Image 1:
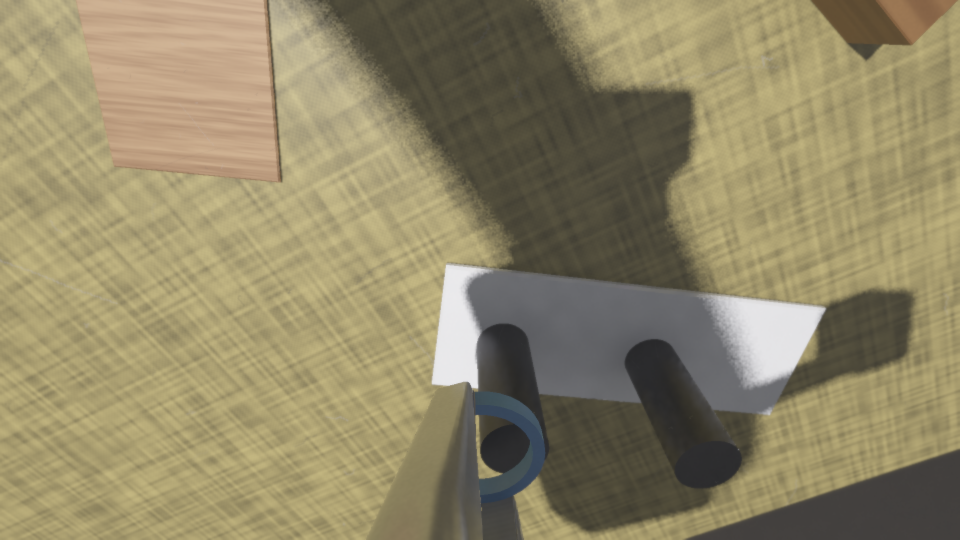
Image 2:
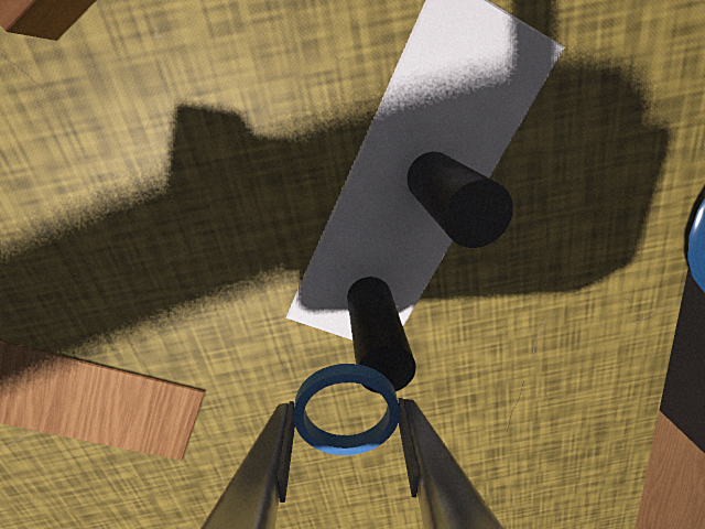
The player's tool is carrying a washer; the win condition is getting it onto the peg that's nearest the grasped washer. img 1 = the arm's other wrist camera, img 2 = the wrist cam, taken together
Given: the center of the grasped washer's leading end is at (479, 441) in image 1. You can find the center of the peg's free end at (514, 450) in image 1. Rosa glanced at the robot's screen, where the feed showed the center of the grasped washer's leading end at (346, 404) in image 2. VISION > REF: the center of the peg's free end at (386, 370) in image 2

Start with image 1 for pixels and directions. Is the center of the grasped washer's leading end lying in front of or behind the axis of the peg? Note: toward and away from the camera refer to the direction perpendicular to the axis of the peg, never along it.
in front
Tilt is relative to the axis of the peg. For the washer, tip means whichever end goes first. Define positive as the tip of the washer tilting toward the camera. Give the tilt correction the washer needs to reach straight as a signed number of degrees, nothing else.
2
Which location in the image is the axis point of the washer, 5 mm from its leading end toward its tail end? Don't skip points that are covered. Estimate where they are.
(480, 456)
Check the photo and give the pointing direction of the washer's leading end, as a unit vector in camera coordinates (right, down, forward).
[-0.04, -0.41, 0.91]
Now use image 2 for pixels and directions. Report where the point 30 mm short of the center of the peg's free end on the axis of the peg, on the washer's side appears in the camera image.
(404, 445)
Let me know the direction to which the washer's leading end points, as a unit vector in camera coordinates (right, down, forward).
[-0.04, -0.40, 0.91]
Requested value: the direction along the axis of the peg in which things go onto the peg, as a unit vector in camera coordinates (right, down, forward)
[-0.08, -0.41, 0.91]
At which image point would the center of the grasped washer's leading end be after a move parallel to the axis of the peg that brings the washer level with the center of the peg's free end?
(344, 388)
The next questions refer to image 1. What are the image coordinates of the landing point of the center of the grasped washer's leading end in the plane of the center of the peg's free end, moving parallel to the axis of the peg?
(478, 420)
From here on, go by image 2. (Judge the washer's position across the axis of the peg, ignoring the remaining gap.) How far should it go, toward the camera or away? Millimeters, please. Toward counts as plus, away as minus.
+4.5 mm
